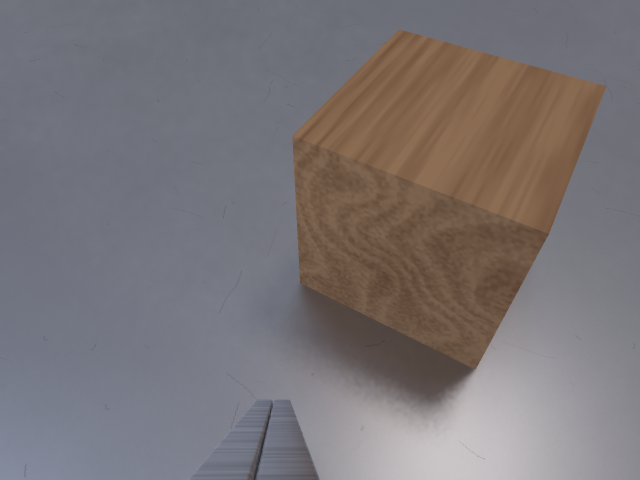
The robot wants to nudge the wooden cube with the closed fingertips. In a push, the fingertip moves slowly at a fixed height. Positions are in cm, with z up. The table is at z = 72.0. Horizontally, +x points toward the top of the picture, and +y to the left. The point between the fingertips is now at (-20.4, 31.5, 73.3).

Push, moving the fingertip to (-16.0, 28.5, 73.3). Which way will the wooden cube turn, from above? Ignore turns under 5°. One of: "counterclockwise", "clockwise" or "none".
none

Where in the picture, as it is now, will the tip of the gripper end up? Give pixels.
(391, 274)

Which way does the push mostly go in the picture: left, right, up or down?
up

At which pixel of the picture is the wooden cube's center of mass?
(436, 195)

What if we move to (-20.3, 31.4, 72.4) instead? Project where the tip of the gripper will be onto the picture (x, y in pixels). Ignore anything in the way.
(280, 443)
